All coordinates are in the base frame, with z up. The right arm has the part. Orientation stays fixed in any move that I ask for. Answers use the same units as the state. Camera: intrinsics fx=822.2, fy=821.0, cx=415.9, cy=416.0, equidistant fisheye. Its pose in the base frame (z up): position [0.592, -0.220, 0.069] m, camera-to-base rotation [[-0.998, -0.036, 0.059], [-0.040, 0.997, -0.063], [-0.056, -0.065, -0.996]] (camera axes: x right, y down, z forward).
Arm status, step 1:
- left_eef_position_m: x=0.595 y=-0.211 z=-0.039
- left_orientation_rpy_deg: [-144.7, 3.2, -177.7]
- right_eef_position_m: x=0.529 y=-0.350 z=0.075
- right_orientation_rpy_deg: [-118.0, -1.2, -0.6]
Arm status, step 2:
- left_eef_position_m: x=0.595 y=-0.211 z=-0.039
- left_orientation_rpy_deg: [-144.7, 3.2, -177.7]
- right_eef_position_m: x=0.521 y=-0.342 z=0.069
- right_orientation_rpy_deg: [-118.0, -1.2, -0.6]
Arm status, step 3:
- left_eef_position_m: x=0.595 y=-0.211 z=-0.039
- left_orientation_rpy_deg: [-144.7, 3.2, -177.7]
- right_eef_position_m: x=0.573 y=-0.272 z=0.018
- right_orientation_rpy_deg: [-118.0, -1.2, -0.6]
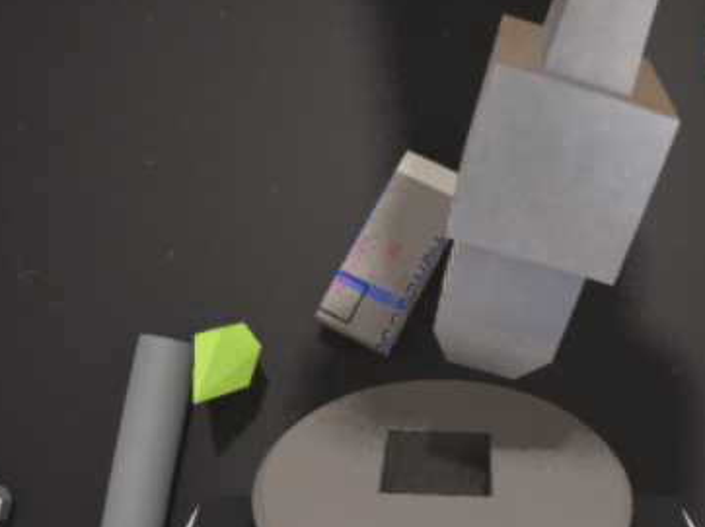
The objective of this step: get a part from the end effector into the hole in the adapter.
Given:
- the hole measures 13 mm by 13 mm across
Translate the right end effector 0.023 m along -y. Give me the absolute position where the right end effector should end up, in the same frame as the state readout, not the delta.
x=0.573 y=-0.295 z=0.018
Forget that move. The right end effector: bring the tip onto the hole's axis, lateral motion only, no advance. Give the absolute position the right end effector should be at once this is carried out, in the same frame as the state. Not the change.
x=0.578 y=-0.272 z=0.018
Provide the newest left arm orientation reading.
[-144.7, 3.2, -177.7]
